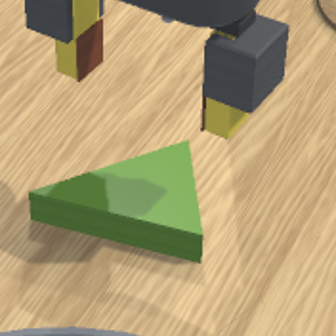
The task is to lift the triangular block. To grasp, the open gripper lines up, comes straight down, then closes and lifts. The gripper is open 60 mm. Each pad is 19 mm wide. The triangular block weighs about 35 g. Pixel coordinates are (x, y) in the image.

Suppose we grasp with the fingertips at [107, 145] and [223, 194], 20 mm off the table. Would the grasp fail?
Yes.
